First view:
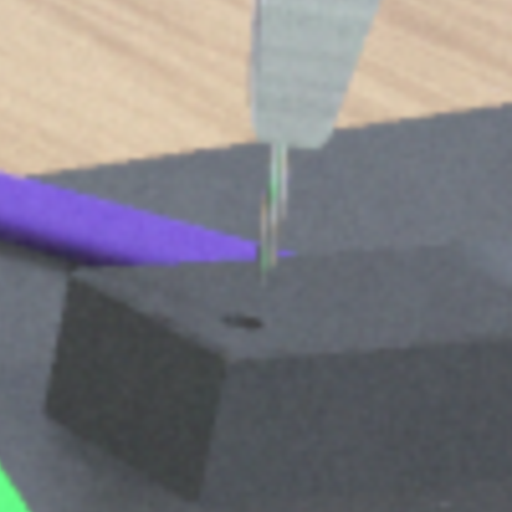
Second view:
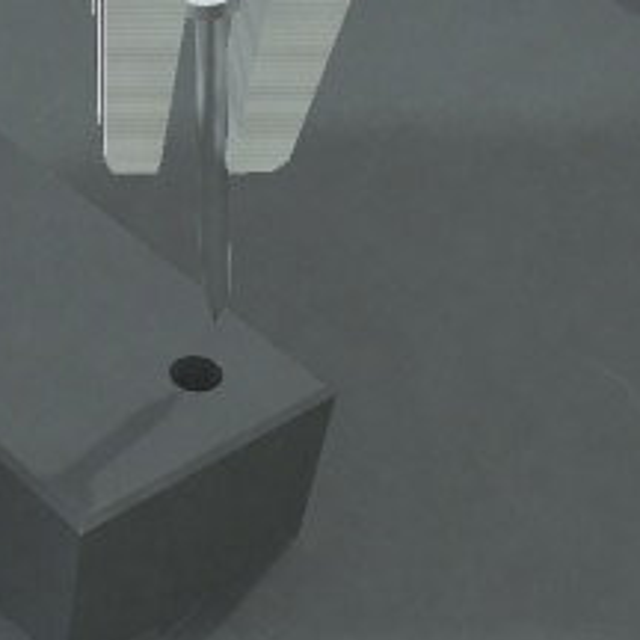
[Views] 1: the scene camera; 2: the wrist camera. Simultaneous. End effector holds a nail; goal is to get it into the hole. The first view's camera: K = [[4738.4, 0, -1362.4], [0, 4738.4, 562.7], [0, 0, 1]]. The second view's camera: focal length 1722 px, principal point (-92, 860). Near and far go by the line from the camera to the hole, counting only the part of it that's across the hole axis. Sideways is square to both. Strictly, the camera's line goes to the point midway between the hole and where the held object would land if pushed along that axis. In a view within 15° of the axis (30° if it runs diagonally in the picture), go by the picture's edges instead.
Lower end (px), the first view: (262, 286)
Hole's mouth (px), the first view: (242, 322)
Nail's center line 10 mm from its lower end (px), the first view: (276, 184)
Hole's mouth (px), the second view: (195, 373)
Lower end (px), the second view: (216, 319)
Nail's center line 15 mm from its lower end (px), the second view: (213, 148)
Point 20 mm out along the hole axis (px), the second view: (238, 137)
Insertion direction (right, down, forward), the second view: [-0.01, 0.56, 0.83]
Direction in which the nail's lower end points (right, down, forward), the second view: [0.16, 0.51, 0.85]
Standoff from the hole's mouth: 4.2 mm
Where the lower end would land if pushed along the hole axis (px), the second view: (207, 364)
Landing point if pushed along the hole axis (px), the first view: (254, 326)

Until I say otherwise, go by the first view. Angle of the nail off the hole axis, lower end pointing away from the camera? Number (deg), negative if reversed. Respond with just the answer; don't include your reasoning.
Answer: -10

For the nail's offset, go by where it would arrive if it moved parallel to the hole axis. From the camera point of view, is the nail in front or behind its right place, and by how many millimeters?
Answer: In front, 0.9 mm

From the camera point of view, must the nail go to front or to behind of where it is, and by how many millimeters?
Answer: To behind, 0.9 mm

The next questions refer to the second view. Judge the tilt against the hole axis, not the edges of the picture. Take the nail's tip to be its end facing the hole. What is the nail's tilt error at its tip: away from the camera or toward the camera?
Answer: The tip is off by 5° away from the camera.

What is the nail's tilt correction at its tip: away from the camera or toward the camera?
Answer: The tip needs 5° toward the camera.
